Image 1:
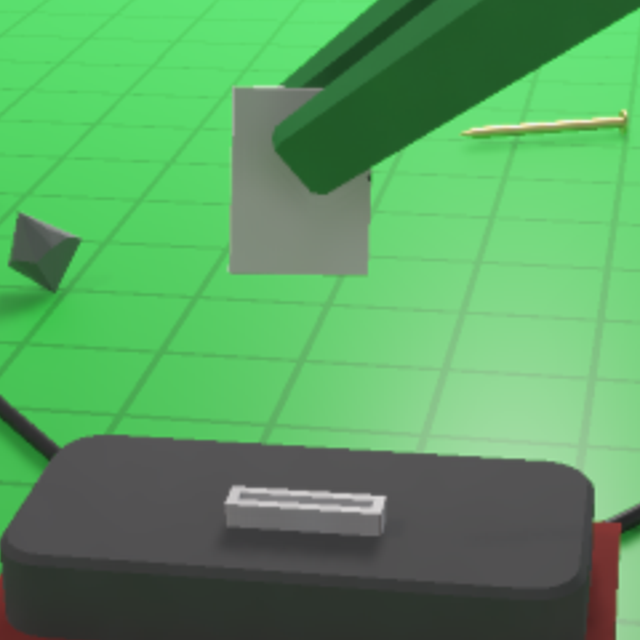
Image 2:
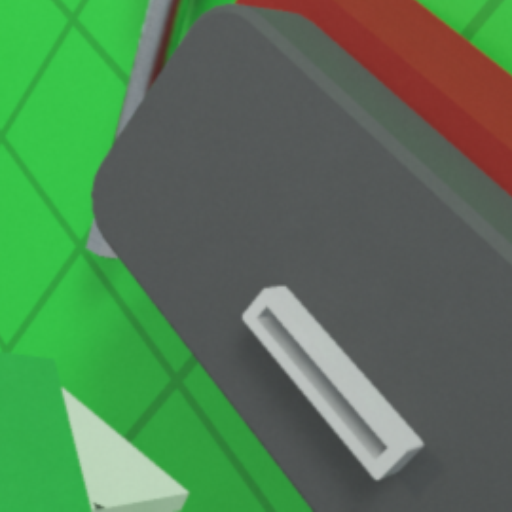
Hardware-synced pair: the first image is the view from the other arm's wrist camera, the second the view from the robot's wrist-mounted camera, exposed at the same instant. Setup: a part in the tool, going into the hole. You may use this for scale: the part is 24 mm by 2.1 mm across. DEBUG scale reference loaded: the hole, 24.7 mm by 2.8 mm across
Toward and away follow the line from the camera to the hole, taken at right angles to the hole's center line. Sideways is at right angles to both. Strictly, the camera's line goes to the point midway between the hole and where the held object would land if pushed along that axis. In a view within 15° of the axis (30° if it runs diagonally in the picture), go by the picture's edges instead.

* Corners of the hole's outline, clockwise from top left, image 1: x=240, y=492, x=374, y=500, x=371, y=508, x=237, y=499
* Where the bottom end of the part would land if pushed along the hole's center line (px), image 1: x=304, y=499
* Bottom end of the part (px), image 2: x=103, y=432
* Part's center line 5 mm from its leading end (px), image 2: x=78, y=434
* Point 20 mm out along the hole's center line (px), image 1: x=303, y=400
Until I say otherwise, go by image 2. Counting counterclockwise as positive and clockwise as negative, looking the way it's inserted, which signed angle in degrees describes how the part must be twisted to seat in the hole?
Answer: -17°
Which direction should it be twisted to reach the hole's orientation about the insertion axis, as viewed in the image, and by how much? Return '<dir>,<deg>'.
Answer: clockwise,17
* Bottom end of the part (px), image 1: x=298, y=274
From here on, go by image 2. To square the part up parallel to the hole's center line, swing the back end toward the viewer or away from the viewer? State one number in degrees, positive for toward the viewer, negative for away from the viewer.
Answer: -12
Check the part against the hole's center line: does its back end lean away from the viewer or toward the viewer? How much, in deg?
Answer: 12 degrees toward
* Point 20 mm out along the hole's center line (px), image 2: x=232, y=401
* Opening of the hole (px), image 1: x=305, y=500
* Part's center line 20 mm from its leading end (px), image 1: x=301, y=158
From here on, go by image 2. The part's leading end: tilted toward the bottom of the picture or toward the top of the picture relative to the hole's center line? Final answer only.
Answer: Down
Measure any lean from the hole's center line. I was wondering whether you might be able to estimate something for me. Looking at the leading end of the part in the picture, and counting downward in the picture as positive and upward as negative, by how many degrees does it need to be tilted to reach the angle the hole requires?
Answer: -5°
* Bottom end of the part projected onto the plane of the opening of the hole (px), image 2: x=317, y=377
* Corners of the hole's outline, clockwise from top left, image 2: x=266, y=305, x=388, y=447, x=375, y=460, x=256, y=318
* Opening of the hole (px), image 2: x=318, y=379
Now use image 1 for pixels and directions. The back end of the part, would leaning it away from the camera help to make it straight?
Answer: No
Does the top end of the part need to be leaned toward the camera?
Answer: Yes
